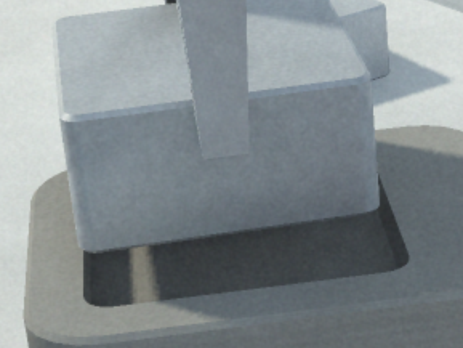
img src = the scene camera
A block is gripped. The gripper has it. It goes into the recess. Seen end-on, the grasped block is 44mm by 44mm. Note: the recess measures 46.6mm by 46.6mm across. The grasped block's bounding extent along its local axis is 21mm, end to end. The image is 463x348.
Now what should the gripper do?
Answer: Roll the block 2.5° clockwise, as seen from its tail end. Move the block 2.4 mm right and 6.8 mm closer to the camera. Then guide it straight in.

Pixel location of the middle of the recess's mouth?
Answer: (237, 218)

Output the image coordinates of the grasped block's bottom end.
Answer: (216, 175)

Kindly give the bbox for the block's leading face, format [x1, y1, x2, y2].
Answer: [73, 106, 377, 254]

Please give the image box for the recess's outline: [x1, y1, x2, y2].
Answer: [83, 141, 414, 310]

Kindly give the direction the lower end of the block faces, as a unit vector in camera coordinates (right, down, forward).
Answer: [0.07, 0.91, 0.41]

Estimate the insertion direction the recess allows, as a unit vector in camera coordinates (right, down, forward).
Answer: [0.07, 0.91, 0.41]

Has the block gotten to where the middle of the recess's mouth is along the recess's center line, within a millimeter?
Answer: No

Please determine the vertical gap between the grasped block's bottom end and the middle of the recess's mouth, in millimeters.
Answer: 4.6

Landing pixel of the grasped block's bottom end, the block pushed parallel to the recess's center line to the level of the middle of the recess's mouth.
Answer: (219, 201)
